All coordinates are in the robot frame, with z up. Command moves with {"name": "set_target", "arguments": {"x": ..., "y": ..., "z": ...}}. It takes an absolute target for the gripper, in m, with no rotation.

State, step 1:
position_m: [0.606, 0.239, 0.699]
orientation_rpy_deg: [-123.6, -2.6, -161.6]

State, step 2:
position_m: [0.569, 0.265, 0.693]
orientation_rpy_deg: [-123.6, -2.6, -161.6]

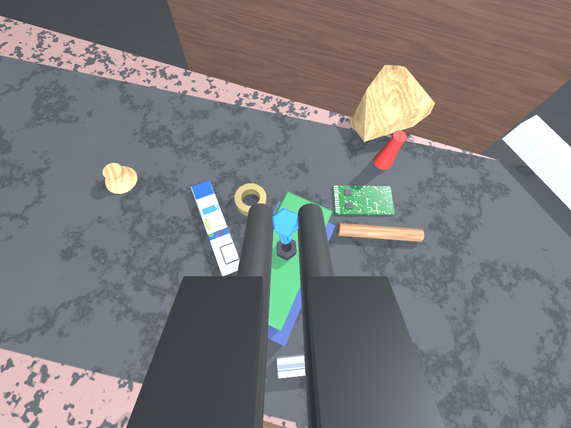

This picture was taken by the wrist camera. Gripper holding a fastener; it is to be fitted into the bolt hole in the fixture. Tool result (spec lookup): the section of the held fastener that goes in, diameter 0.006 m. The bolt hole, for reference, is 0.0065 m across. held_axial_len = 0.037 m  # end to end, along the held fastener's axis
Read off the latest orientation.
[-123.6, -2.6, -161.6]
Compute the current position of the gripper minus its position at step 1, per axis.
[-0.037, 0.026, -0.006]
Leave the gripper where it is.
{"name": "set_target", "arguments": {"x": 0.569, "y": 0.265, "z": 0.693}}
